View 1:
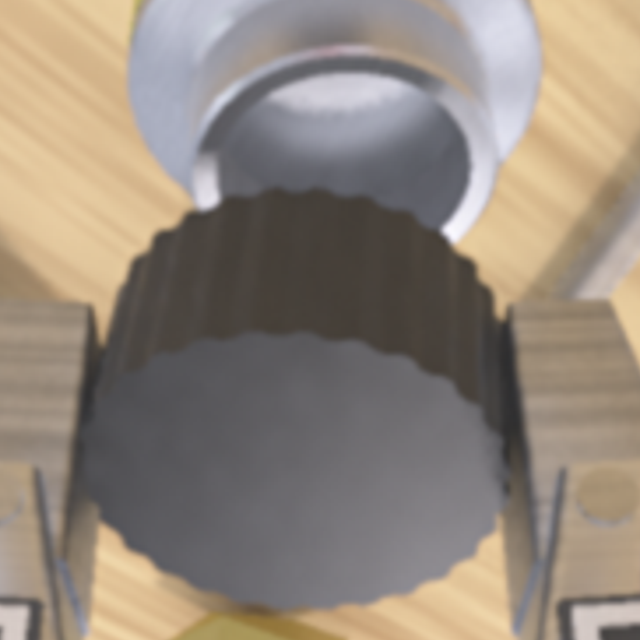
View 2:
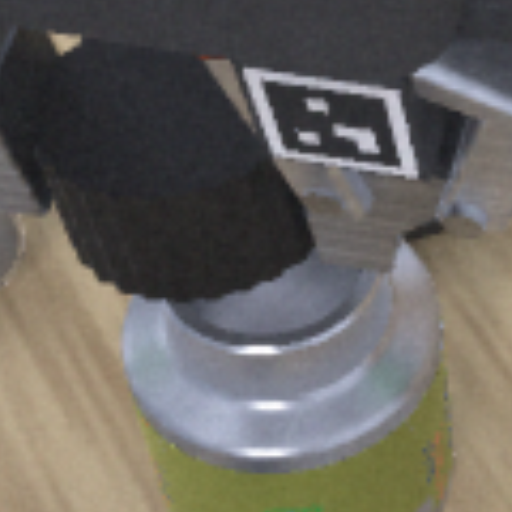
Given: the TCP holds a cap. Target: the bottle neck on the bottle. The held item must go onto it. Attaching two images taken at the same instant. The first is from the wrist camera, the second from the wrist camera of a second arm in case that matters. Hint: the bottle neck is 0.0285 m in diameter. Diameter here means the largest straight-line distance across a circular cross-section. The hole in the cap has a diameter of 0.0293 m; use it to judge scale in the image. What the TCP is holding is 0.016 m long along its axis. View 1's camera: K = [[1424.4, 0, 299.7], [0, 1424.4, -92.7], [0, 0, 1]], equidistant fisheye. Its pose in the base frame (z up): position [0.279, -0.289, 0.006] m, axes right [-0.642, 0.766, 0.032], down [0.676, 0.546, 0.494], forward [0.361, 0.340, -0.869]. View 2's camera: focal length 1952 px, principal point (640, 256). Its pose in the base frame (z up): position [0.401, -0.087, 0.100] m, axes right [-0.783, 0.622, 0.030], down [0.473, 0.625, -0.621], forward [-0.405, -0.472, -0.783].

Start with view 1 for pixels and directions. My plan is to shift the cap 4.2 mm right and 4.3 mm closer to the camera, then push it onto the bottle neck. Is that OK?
No. Tilt the cap's tail end 6° right and 4° farther from the camera, pivoting on its leading end. Then make that move, and slide it straight on.
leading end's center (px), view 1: (306, 339)
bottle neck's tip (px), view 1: (344, 176)
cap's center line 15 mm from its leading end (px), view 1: (293, 472)
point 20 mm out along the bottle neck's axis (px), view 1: (358, 337)
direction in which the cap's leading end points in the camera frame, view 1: [0.07, -0.44, 0.89]
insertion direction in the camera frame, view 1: [-0.03, -0.49, 0.87]
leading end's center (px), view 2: (208, 198)
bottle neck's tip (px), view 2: (269, 259)
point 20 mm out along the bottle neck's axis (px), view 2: (249, 152)
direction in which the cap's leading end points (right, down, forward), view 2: [0.06, 0.68, 0.73]
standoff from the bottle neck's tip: 15.9 mm
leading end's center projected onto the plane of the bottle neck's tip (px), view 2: (227, 281)
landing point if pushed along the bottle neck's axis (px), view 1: (300, 215)
